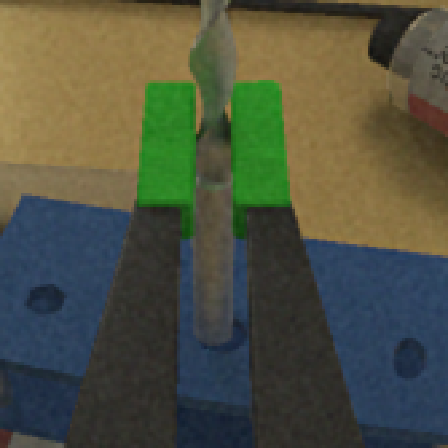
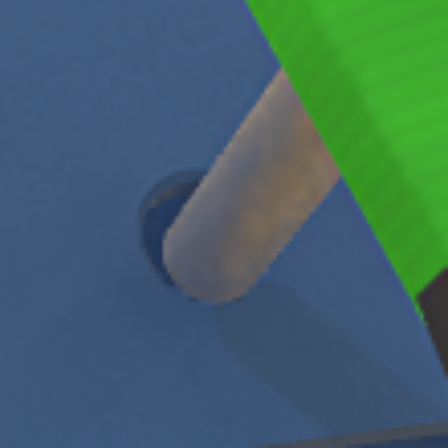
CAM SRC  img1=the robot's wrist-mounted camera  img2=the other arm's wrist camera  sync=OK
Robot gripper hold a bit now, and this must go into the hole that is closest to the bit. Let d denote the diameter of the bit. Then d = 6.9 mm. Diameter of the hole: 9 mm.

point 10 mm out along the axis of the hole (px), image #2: (245, 184)
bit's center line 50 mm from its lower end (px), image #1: (212, 123)
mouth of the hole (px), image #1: (223, 331)
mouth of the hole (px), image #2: (207, 235)
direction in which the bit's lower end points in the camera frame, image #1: [0.00, 0.81, 0.58]
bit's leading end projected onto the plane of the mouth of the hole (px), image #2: (200, 271)
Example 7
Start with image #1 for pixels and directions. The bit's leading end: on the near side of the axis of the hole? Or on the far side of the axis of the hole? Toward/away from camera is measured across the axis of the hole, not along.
near side
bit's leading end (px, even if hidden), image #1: (213, 333)
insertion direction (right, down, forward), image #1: [0.00, 0.81, 0.58]
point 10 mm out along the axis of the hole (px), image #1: (223, 297)
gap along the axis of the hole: 2.3 mm
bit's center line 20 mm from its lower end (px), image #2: (289, 152)
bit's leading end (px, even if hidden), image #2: (208, 260)
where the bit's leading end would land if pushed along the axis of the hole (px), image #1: (213, 341)
